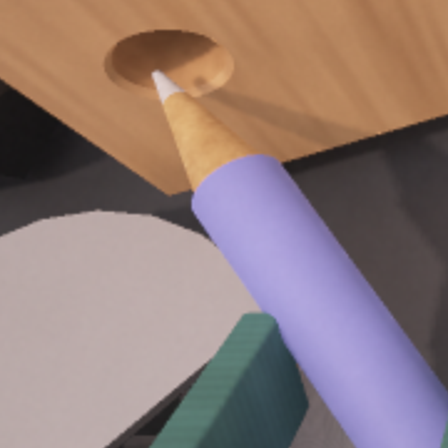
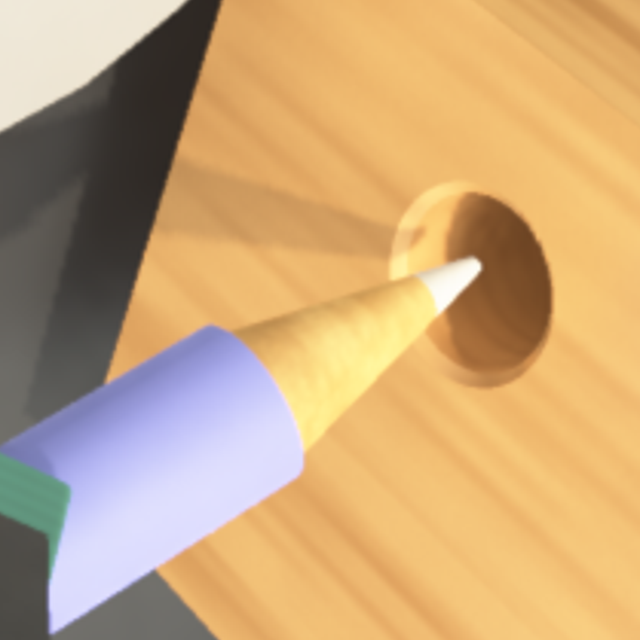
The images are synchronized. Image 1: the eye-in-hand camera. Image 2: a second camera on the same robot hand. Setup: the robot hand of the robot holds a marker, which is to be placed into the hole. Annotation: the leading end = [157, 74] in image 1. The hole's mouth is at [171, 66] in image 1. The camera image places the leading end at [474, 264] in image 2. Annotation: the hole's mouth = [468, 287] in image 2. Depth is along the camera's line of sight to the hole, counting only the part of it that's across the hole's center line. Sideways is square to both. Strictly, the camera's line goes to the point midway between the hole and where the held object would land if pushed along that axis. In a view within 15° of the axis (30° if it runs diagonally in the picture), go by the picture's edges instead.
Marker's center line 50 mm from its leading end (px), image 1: [324, 309]
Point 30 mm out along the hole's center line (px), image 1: [200, 233]
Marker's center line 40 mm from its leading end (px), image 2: [104, 491]
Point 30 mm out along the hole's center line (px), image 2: [224, 367]
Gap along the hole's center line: 0.4 mm
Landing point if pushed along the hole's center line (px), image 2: [477, 263]
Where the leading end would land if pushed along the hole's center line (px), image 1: [156, 71]
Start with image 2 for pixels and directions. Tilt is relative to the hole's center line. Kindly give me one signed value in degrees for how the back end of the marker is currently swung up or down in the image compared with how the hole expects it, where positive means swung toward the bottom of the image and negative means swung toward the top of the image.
+12°
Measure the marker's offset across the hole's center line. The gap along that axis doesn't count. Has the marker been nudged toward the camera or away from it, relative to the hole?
Toward it
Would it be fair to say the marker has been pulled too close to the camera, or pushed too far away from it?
pulled
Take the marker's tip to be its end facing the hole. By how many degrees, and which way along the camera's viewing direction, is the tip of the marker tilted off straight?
18° toward the camera
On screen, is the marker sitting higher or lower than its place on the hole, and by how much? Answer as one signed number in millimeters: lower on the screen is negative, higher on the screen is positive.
+1.8 mm
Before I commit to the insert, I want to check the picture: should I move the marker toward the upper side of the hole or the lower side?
Move it toward the lower side in the picture.
